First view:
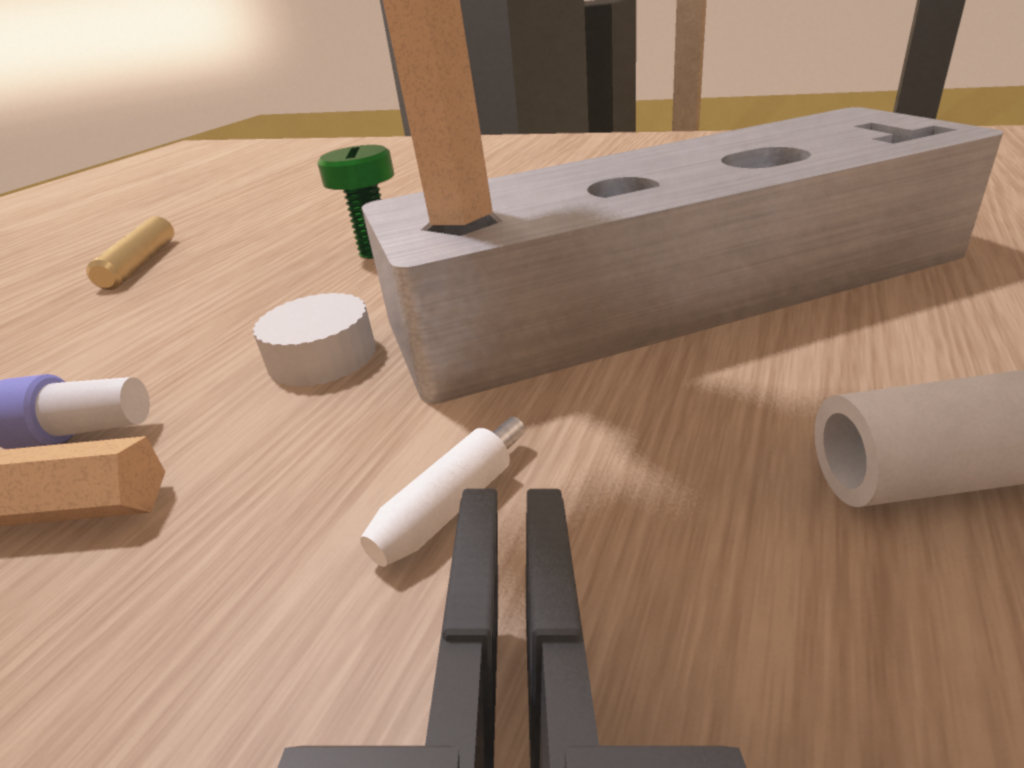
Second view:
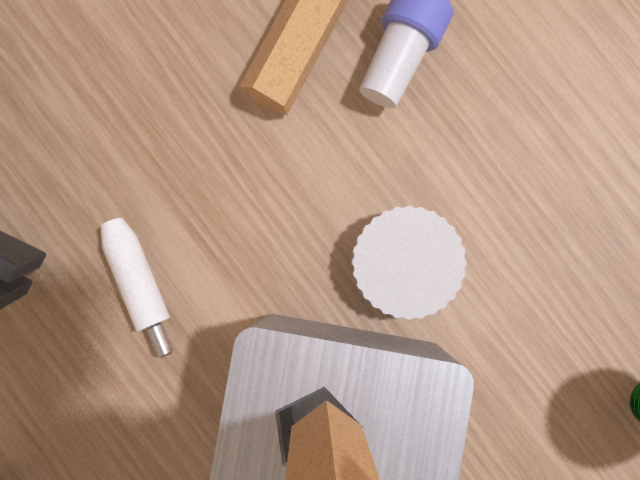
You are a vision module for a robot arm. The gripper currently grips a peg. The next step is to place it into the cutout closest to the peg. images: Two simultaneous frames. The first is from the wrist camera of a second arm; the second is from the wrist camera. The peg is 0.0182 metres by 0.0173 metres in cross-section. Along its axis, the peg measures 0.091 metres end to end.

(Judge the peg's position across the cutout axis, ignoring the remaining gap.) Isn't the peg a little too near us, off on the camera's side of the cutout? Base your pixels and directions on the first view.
No
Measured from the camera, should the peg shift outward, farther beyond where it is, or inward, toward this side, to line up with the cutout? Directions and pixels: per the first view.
Inward
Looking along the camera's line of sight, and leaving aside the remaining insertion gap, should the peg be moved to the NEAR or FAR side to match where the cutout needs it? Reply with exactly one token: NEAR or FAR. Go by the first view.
NEAR
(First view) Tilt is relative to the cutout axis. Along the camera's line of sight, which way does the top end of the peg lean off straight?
Away from the camera
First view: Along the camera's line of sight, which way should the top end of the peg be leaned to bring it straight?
Toward the camera
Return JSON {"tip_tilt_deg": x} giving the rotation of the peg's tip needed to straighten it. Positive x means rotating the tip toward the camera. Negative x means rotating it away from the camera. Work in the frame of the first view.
{"tip_tilt_deg": -2.4}
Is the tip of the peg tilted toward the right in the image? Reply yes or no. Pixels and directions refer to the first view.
yes
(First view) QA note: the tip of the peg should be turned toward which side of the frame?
Left
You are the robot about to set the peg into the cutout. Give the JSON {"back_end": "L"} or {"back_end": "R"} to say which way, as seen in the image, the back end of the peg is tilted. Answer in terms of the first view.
{"back_end": "L"}
